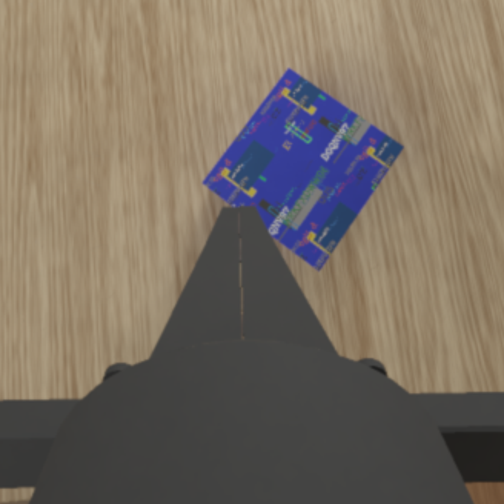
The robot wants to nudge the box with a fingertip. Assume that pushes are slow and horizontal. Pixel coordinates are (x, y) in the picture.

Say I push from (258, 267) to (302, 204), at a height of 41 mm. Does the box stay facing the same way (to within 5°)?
No
